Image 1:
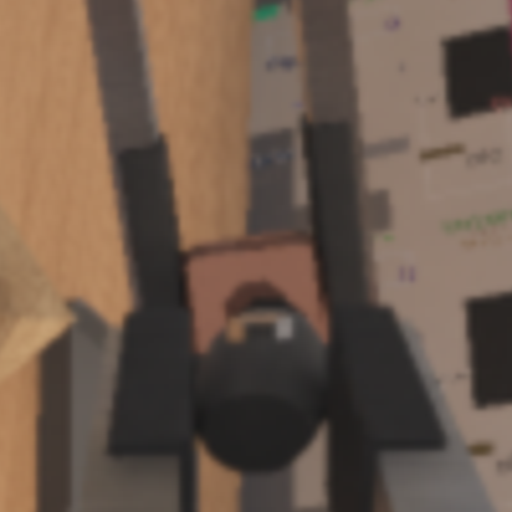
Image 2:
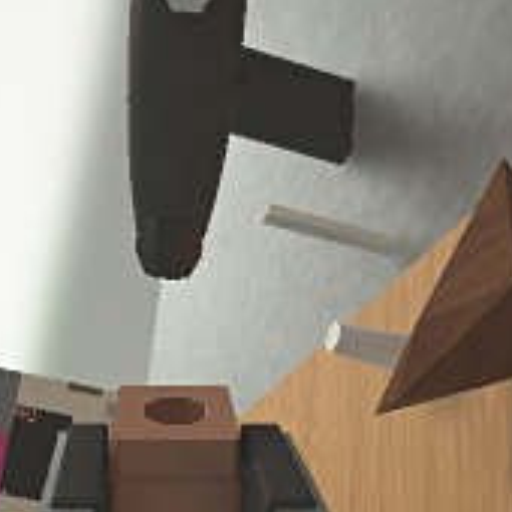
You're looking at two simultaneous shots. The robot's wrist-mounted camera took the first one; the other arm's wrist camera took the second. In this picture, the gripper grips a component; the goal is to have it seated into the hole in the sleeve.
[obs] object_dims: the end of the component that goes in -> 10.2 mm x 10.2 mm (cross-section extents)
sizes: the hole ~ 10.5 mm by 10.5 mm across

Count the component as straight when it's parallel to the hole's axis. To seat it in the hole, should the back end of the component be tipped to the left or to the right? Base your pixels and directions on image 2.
left
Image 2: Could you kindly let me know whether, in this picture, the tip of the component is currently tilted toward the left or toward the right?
The tip is tilted toward the left.
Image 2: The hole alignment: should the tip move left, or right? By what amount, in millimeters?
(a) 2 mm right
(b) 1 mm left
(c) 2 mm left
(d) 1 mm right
a
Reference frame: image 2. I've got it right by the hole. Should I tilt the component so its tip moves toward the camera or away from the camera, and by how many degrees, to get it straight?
Tip away from the camera, 3°
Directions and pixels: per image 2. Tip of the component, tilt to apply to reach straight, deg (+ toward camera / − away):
-3°
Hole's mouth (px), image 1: [257, 313]
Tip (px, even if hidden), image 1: [271, 327]
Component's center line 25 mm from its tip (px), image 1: [266, 361]
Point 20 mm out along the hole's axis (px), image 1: [259, 327]
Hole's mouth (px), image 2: [175, 410]
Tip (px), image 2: [167, 273]
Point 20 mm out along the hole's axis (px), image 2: [178, 299]
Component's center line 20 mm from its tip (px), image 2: [178, 137]
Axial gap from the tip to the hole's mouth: 24 mm
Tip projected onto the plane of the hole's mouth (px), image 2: [165, 411]
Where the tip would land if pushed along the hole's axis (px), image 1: [267, 311]
